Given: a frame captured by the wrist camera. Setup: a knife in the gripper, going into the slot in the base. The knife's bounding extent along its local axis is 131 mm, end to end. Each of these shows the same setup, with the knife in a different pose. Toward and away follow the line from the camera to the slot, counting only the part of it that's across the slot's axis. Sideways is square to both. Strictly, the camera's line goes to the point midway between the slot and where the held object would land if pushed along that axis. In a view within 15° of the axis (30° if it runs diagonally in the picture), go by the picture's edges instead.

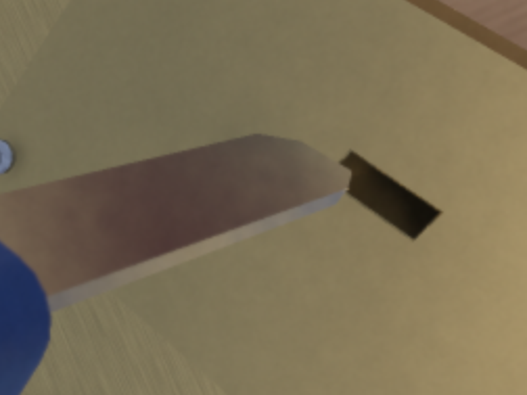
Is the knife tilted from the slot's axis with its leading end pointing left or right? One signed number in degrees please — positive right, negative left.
+4
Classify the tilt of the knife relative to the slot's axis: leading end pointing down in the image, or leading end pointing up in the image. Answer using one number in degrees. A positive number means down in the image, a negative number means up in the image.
-5
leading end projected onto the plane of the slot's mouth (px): (395, 153)

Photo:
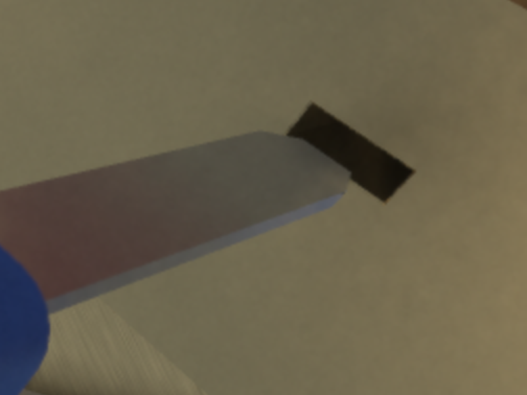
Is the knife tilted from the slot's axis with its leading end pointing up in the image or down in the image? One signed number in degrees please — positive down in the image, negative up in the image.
0
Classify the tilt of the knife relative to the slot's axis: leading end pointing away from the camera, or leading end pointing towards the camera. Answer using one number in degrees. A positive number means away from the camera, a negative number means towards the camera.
0
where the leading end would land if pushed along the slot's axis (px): (346, 152)

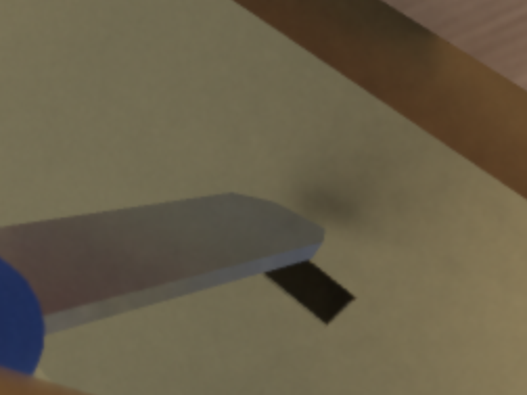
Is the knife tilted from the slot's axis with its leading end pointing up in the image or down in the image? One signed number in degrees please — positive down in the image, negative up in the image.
+3
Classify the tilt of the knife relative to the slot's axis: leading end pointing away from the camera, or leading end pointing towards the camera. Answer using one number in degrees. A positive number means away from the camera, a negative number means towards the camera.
+3
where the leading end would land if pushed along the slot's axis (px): (307, 215)

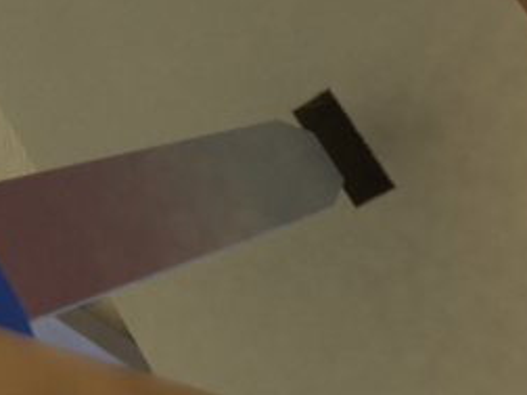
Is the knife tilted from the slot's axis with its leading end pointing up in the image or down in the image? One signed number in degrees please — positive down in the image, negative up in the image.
0
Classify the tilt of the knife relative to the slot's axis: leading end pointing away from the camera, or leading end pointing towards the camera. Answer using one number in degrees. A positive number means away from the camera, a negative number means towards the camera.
0
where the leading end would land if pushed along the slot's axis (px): (343, 152)

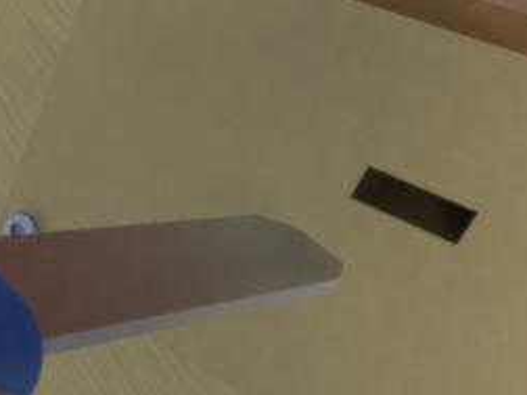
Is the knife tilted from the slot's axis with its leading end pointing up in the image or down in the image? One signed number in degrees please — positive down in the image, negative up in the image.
+6
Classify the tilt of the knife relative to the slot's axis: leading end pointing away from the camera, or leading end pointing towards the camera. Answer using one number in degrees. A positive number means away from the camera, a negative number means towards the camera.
+3
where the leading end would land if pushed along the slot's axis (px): (399, 213)

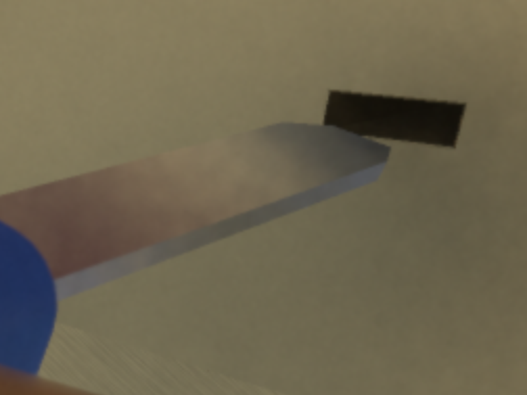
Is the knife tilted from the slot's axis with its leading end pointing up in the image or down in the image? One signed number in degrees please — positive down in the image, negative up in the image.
-2
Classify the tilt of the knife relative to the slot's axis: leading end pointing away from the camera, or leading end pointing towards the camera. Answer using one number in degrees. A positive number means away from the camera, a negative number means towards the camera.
-2
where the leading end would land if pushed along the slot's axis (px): (382, 135)

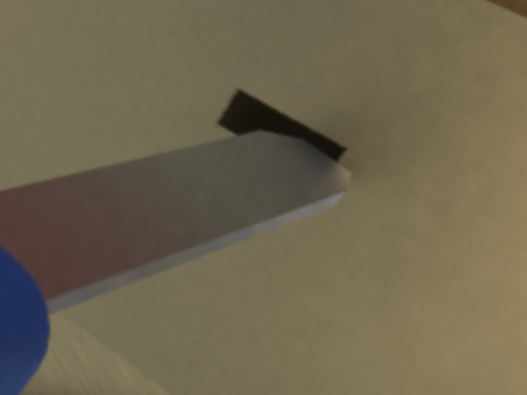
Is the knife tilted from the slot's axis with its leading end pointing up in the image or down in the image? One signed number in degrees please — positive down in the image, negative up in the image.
+2
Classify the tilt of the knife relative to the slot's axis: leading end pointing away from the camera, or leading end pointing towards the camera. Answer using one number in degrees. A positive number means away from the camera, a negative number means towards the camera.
-1
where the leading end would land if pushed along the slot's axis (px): (324, 159)

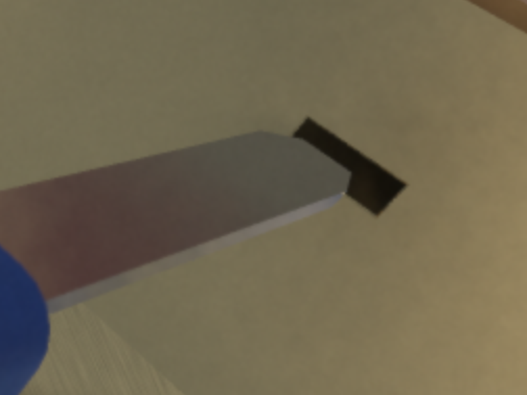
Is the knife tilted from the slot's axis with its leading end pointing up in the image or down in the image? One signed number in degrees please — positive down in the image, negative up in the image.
-3
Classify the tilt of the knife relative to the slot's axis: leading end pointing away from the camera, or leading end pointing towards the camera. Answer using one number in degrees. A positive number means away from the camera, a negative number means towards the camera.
-3
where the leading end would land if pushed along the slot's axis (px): (350, 154)
